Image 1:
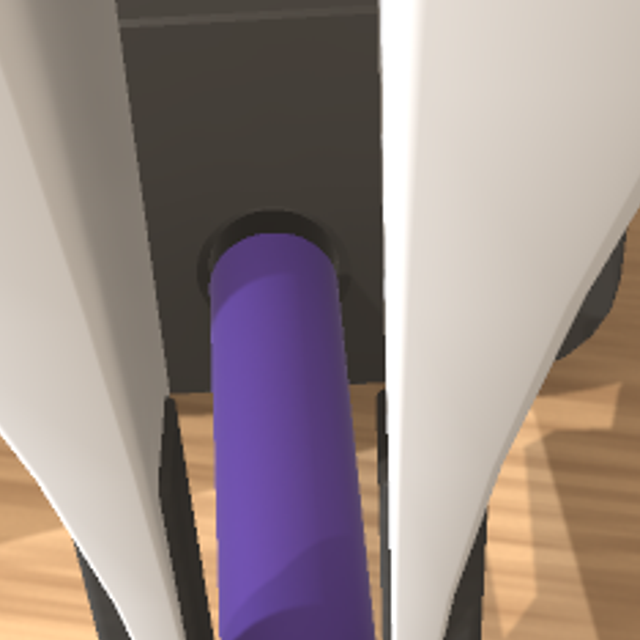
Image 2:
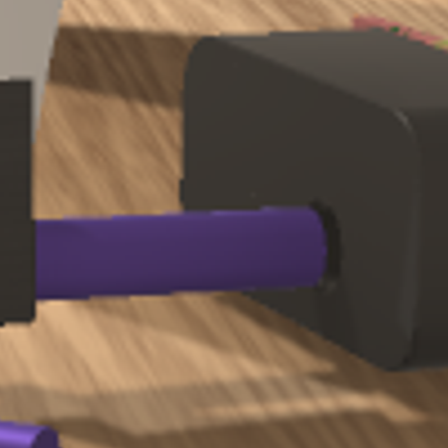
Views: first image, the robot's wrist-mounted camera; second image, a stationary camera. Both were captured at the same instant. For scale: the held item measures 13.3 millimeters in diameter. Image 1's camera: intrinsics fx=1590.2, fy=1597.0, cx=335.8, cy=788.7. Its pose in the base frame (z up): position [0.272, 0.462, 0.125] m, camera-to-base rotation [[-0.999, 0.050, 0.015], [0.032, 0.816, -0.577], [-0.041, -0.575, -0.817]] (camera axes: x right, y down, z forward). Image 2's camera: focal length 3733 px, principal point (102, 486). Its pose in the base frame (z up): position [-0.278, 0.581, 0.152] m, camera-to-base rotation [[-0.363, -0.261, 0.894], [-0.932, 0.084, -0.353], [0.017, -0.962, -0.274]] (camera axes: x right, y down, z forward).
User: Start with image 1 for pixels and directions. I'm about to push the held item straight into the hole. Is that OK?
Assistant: Yes. It's lined up and straight, so guide it straight in.
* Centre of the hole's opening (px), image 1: (274, 274)
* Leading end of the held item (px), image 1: (273, 289)
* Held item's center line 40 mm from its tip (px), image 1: (292, 567)
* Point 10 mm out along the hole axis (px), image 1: (275, 336)
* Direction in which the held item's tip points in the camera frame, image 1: [-0.06, -0.80, 0.60]
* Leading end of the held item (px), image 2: (308, 247)
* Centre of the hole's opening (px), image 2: (321, 246)
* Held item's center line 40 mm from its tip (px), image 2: (88, 258)
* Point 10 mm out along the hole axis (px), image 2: (266, 250)
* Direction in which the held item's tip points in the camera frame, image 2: [0.92, -0.07, 0.39]
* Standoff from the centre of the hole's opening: 2.4 mm
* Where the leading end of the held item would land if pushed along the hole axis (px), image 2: (321, 246)
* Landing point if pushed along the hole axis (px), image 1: (273, 274)
